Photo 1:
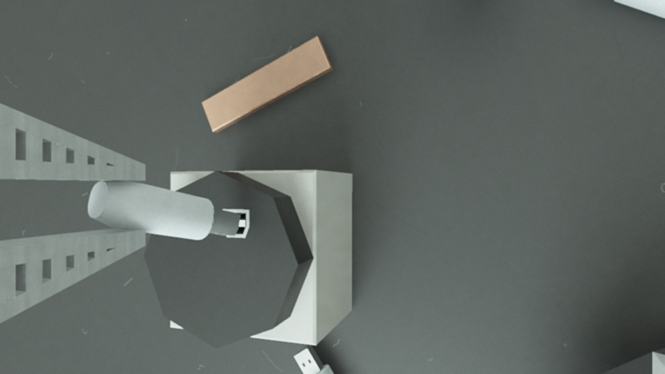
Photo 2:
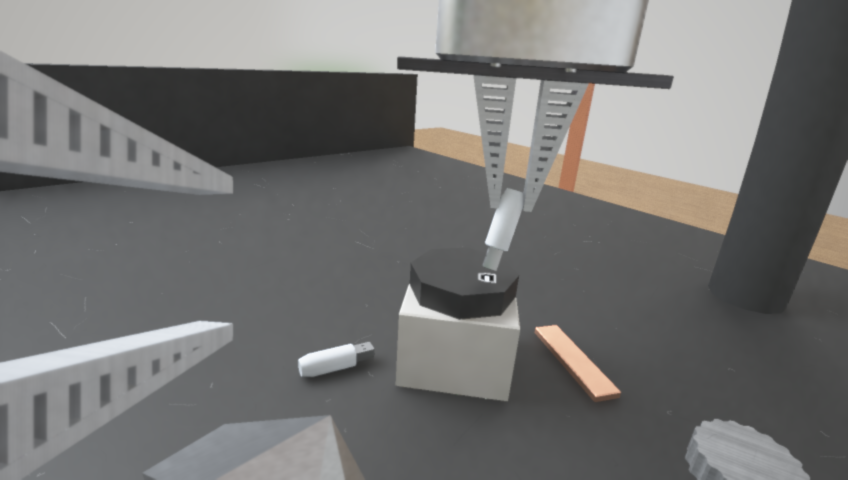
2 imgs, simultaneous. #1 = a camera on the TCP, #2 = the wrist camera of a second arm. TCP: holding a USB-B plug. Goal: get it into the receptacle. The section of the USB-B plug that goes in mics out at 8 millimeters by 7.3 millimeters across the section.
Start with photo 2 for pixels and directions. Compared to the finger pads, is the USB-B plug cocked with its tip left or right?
left
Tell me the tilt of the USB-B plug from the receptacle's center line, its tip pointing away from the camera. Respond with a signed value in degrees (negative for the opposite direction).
-18
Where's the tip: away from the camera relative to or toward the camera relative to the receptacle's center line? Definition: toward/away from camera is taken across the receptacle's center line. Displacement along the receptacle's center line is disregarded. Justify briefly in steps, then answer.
Photo 2: tip at (489, 268), receptacle at (487, 277)
Photo 1: tip at (231, 224), receptacle at (235, 223)
Let g be the gap along the axis, d the offset away from photo 2's camera, and s the offset to the right in photo 2
s ≈ 0.4 mm
In photo 2 it looks 5.2 mm out along the axis: 0.89 g + 0.45 d = 5.2
In photo 1 it looks 1.5 mm out along the axis: 0.52 g + 0.83 d - 0.19 s = 1.5
Solving: g = 7.1 mm, d = -2.6 mm
Final answer: toward
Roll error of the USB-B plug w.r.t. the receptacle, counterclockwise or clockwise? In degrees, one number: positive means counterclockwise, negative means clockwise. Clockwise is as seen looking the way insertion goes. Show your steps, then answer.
Across its tip, its midline runs from (482, 266) to (495, 270)
Matched to the receptacle, that would run from (482, 266) to (495, 270)
So it's rolled about 0°
Final answer: 0
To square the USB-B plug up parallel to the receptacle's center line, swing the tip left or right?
right
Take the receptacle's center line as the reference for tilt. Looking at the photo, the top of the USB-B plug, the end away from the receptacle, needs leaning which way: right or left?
left
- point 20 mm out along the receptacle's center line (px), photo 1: (201, 228)
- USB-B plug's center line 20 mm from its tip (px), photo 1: (179, 214)
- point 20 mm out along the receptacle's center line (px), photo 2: (491, 244)
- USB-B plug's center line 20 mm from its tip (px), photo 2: (500, 233)
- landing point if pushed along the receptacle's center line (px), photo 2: (487, 279)
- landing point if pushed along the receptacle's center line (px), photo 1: (242, 223)
